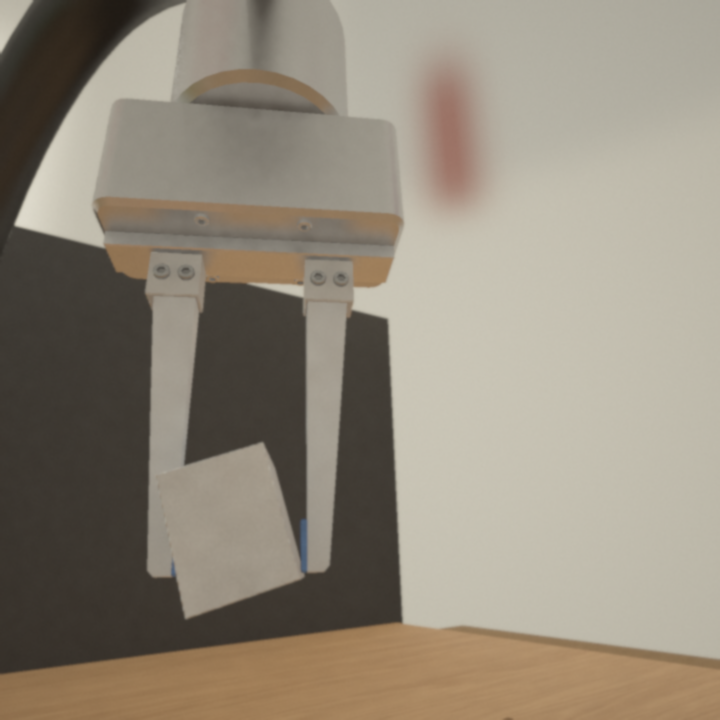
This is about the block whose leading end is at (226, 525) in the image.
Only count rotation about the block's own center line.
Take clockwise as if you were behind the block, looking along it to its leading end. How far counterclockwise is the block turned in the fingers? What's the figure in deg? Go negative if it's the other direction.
-17
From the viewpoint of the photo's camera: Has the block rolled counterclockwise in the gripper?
yes
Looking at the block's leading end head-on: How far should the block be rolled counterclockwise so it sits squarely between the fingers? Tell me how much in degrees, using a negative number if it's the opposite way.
-17
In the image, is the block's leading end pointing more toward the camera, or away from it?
toward
